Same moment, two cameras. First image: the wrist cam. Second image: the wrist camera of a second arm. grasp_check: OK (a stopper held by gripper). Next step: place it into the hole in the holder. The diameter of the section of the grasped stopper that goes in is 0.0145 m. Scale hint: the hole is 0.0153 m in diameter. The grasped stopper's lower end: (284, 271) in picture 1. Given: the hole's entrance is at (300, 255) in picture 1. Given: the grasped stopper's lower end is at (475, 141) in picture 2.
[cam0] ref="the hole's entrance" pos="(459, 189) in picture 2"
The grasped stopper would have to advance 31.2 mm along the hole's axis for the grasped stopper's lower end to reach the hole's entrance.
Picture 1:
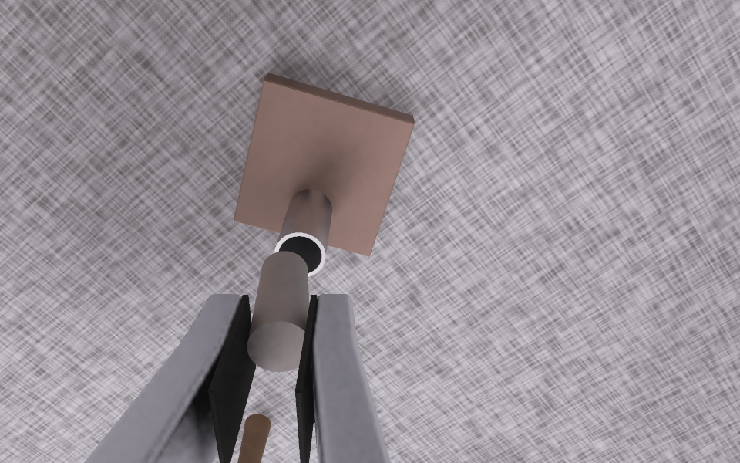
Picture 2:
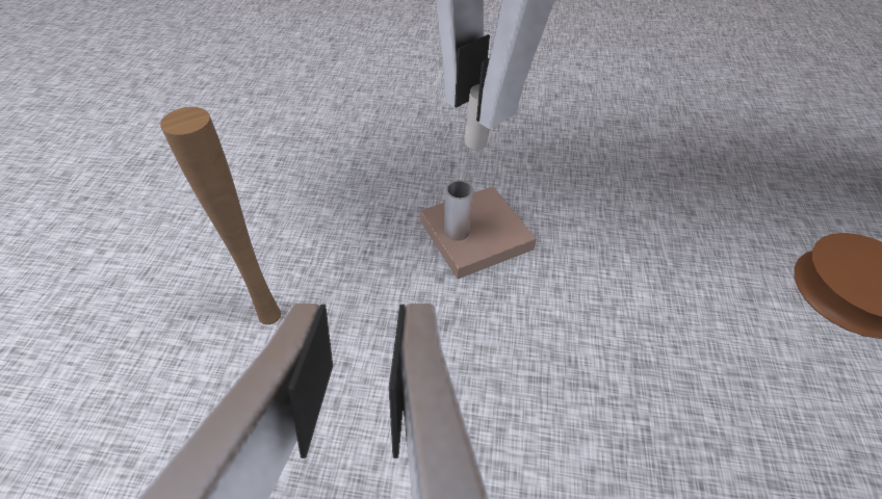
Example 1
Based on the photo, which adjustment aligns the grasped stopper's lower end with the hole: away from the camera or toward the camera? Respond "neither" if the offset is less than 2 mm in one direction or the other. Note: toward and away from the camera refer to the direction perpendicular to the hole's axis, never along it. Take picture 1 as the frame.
away
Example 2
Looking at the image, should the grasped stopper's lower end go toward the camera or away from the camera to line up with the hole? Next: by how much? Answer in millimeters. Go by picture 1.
11.4 mm away
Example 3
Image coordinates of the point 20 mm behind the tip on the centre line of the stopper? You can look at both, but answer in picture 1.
(282, 310)
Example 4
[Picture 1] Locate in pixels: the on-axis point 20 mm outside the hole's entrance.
(293, 285)
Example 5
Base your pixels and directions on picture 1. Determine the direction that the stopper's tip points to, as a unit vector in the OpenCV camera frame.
[-0.09, -0.46, 0.88]
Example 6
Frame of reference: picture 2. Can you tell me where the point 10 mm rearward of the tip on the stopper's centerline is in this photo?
(477, 129)
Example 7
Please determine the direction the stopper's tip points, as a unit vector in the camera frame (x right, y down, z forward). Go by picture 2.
[-0.07, 0.58, 0.81]
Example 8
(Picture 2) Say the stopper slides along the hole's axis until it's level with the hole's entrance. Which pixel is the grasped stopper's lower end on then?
(472, 180)
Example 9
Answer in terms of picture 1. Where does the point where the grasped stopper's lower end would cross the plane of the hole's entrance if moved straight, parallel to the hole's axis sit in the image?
(296, 225)
